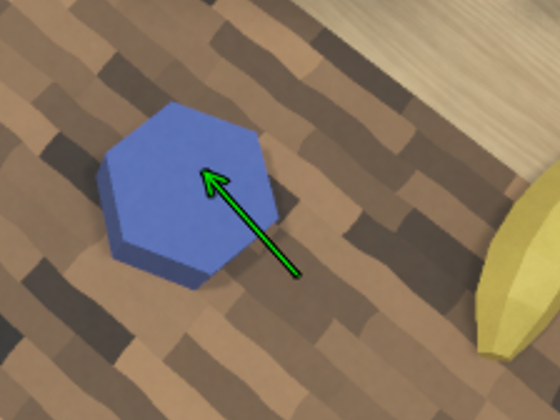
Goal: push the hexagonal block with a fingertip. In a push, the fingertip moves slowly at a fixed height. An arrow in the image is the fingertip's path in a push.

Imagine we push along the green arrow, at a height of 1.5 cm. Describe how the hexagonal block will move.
It slides, and turns counterclockwise by about 35° (seen from above).
